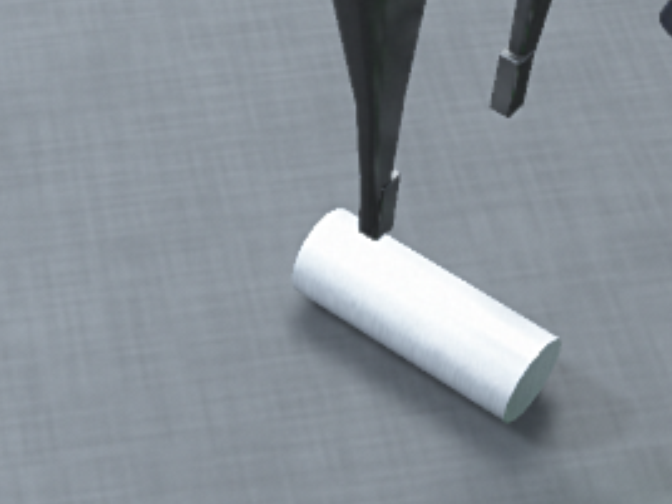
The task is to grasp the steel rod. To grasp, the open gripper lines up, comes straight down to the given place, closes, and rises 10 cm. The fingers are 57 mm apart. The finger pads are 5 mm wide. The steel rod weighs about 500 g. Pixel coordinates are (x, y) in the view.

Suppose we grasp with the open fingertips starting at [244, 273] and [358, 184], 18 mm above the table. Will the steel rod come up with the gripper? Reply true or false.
false
